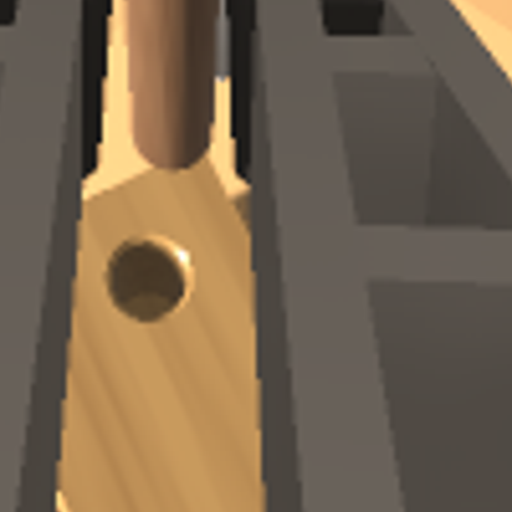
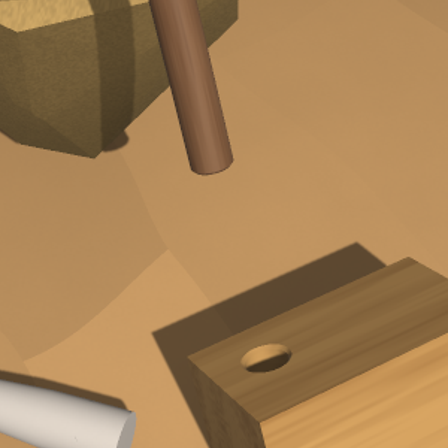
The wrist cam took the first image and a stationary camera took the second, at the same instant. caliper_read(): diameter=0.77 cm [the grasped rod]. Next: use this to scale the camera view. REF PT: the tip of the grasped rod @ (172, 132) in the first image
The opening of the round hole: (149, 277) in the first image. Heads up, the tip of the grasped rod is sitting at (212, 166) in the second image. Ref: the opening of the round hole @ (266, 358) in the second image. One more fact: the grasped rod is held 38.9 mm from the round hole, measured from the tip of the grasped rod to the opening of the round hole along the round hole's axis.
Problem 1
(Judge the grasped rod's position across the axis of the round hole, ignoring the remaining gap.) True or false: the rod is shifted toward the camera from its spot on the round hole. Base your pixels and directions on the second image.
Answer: False
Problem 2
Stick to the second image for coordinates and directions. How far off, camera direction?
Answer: 2.4 mm too far from the camera.
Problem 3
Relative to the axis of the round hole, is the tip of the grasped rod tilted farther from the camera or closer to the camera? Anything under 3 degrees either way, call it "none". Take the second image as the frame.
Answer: none
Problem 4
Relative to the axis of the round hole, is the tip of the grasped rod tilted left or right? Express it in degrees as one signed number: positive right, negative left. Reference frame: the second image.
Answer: 0.0
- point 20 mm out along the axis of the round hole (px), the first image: (148, 217)
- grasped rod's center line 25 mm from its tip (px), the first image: (171, 17)
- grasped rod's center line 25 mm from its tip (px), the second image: (179, 30)
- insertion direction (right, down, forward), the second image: [0.21, 0.86, 0.47]
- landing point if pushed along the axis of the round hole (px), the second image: (257, 353)
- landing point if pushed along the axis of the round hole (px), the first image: (169, 263)
